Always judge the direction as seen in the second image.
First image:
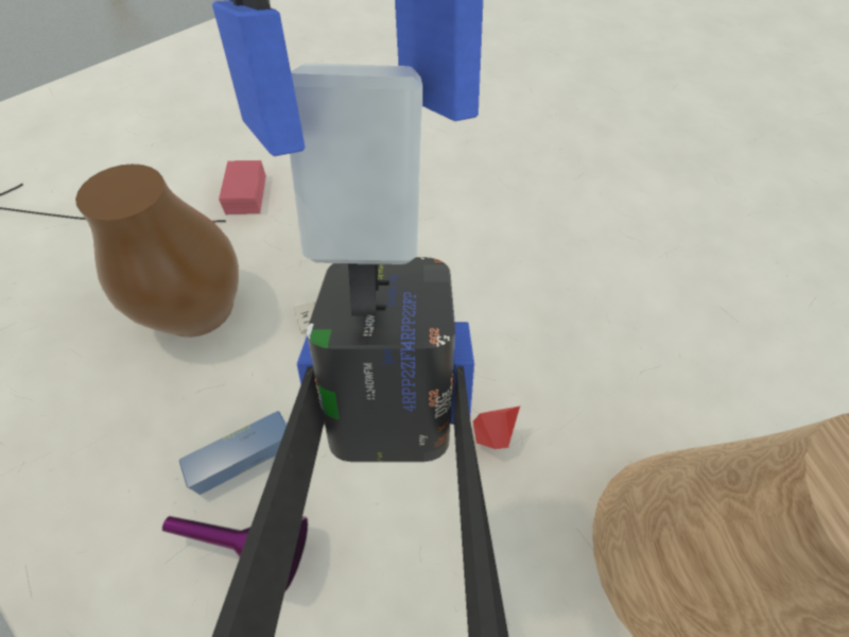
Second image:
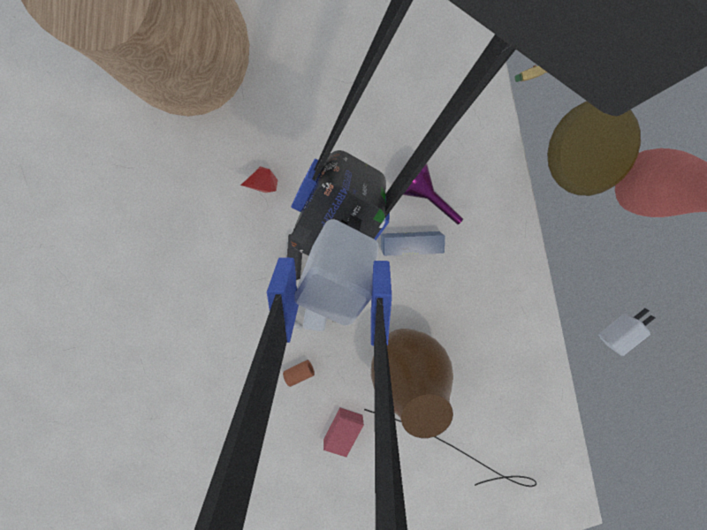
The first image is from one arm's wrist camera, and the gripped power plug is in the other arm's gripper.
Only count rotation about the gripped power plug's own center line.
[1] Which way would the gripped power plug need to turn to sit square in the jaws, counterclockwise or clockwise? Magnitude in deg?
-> Counterclockwise, 27 degrees

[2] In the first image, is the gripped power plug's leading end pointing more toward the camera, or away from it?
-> Away

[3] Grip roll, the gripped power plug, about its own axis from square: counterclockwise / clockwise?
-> Clockwise
